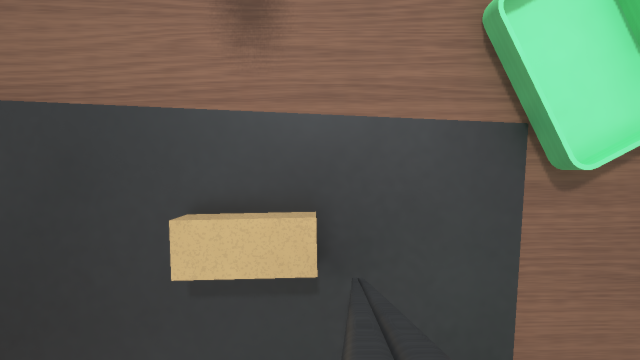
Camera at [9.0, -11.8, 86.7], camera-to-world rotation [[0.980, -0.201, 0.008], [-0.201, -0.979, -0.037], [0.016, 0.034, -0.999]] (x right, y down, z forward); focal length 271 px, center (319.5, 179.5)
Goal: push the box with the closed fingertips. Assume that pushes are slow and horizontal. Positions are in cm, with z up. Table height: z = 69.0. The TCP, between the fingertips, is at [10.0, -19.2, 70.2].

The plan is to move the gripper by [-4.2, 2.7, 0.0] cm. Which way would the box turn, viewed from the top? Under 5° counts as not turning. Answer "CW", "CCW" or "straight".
straight
